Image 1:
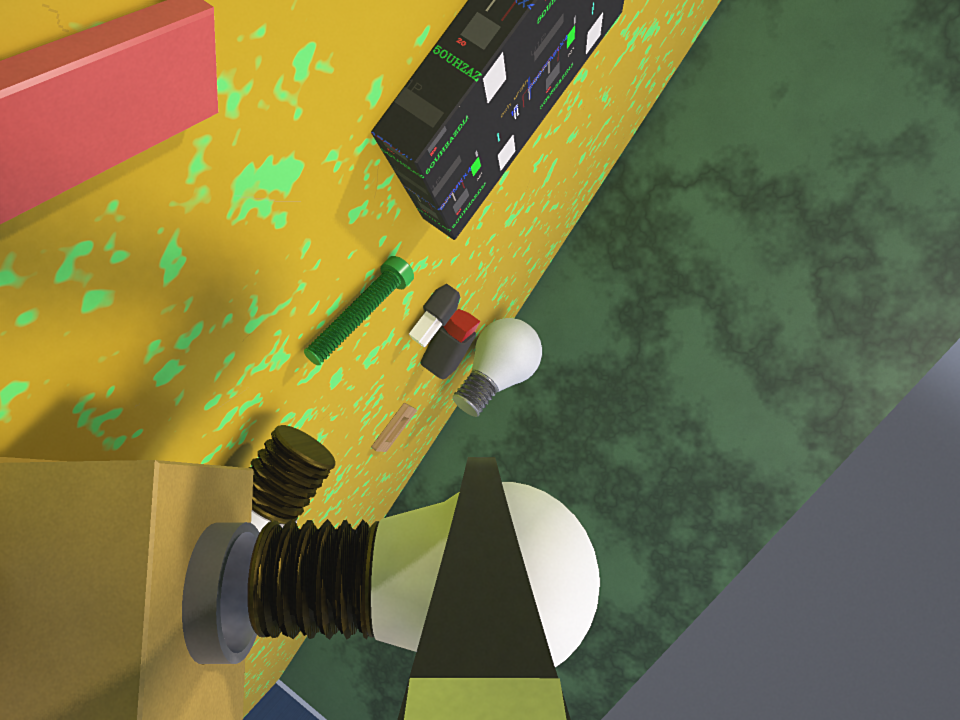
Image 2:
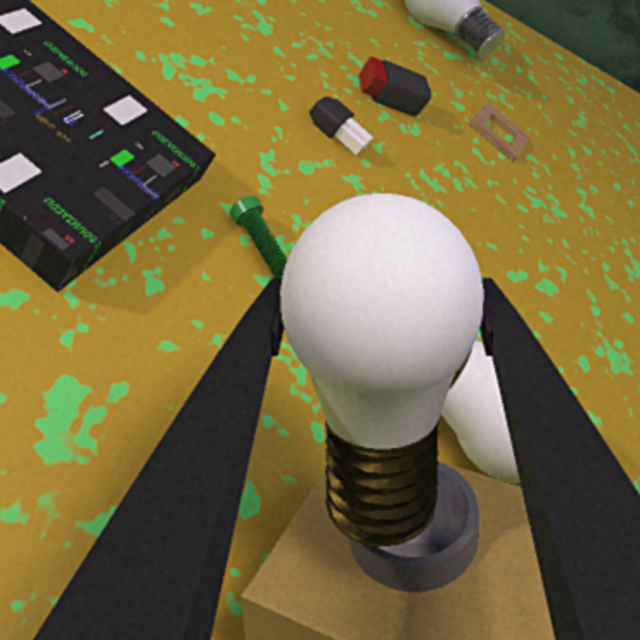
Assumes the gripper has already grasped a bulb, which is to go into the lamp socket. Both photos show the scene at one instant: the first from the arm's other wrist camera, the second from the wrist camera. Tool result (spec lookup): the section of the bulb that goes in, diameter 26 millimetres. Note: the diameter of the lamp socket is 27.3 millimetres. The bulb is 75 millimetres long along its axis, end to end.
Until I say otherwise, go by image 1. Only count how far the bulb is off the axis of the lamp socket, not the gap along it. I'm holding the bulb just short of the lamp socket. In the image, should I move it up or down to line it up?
down
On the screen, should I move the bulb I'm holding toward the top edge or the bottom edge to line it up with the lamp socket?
bottom
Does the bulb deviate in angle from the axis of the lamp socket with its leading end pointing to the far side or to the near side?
near side
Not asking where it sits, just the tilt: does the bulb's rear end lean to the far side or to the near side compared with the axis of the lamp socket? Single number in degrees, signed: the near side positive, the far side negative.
-2
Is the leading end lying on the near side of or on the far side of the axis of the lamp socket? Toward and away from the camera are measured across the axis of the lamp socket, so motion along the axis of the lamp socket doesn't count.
near side
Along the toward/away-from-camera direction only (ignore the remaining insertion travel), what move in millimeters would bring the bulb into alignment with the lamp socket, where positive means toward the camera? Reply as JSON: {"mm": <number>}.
{"mm": -9.2}
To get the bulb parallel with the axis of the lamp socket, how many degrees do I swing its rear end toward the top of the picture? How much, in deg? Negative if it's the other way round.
1
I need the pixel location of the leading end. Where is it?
(264,577)
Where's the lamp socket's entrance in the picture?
(243,590)
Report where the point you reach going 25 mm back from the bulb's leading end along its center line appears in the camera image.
(375,577)
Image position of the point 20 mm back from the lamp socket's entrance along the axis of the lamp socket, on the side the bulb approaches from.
(327,589)
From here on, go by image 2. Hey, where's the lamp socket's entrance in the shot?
(412,506)
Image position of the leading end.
(381,503)
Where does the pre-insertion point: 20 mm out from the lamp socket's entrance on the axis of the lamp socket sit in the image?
(411,438)
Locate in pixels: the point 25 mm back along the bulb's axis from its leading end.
(381,410)
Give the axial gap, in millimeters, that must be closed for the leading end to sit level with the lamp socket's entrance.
7.9 mm
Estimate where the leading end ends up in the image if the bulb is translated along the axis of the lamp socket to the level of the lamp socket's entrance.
(382,530)
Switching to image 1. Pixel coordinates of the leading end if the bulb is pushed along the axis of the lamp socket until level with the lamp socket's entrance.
(230,578)
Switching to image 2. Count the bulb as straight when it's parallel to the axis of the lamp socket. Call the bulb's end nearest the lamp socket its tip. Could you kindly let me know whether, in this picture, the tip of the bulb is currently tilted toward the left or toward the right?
The tip is tilted toward the left.
